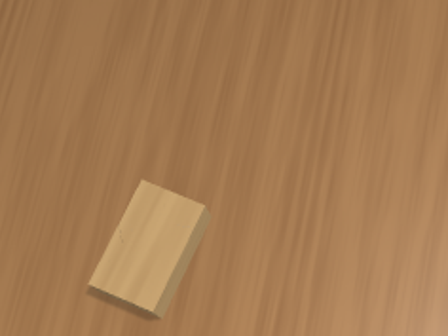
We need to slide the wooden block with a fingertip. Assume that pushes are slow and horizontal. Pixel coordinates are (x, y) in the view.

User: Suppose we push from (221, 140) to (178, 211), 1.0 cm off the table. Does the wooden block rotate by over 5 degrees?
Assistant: No
